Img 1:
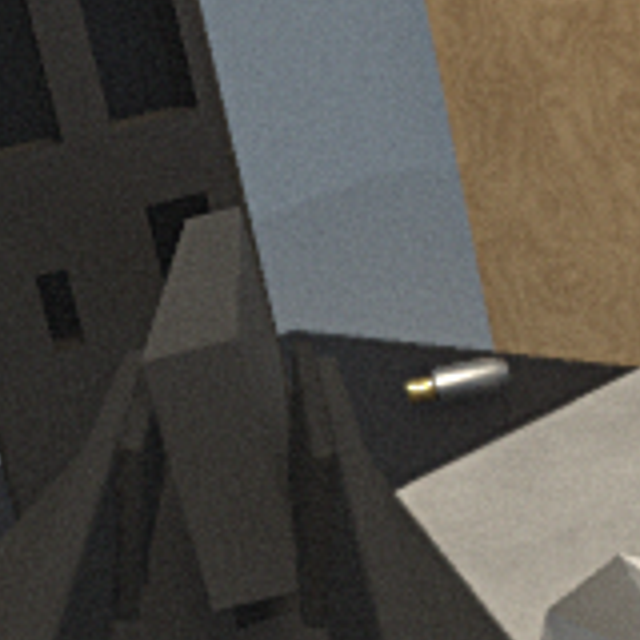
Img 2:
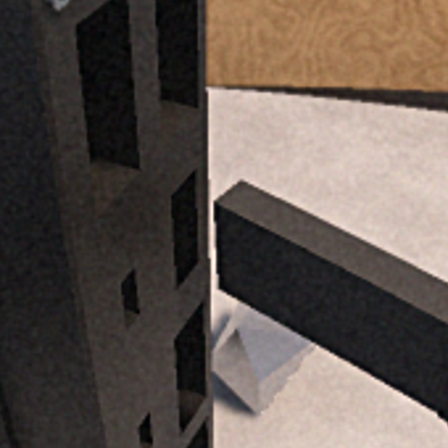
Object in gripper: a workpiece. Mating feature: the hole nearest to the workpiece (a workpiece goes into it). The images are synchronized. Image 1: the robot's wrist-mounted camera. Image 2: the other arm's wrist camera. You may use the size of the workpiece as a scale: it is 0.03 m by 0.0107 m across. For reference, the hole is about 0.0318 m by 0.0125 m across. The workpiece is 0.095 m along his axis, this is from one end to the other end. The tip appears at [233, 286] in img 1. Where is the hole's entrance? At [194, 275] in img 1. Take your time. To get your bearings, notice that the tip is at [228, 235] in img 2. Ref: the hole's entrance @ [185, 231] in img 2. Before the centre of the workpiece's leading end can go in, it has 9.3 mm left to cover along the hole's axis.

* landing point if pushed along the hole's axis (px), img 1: [224, 278]
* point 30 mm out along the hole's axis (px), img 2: [294, 268]
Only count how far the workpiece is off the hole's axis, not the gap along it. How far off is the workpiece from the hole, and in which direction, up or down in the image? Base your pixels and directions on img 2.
2.4 mm up
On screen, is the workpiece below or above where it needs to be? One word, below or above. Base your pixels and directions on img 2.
above
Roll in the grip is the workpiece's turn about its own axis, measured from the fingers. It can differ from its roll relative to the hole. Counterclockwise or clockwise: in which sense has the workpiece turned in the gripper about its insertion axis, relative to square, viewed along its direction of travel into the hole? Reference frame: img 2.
Counterclockwise
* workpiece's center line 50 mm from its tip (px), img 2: [396, 324]
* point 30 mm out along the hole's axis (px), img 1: [222, 304]
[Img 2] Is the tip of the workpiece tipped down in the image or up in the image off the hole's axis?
up
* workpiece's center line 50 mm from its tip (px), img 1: [230, 360]
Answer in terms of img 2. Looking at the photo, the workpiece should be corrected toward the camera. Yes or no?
Yes
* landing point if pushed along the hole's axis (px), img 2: [196, 225]
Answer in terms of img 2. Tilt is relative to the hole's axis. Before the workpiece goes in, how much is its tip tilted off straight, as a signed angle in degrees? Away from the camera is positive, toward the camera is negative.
+9°
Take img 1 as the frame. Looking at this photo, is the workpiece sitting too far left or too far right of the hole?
It's sitting too far right.
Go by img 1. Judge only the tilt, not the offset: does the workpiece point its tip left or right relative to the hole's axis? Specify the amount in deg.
right, 12°
